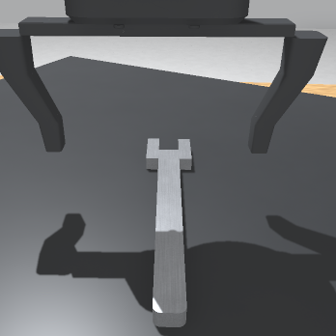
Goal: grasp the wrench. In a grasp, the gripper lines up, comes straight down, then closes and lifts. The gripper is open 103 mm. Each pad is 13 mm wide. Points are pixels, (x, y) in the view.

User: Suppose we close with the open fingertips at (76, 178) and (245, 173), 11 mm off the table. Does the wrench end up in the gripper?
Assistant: No.
